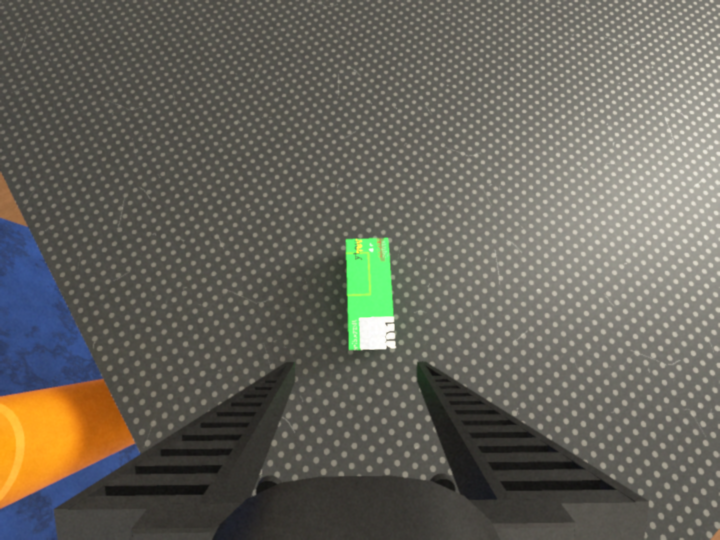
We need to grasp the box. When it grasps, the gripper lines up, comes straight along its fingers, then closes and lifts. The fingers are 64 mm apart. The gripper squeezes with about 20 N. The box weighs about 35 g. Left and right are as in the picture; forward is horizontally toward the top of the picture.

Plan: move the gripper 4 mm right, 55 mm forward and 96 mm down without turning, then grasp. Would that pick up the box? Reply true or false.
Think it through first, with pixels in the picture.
Open fingertips: [325, 294] and [395, 294]
Their height above the table: 19 mm
Way in: clear.
The fingers overlap it by 25 mm from their tips.
Width at the pads: 36 mm
Once gripped, the pads press on it head-on.
Weight: about 35 g
Center of mass: [368, 294]
The pads can hold that.
Answer: true

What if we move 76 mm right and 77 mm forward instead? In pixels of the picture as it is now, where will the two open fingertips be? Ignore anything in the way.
[431, 234] and [537, 234]

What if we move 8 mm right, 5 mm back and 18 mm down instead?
[315, 376] and [424, 376]
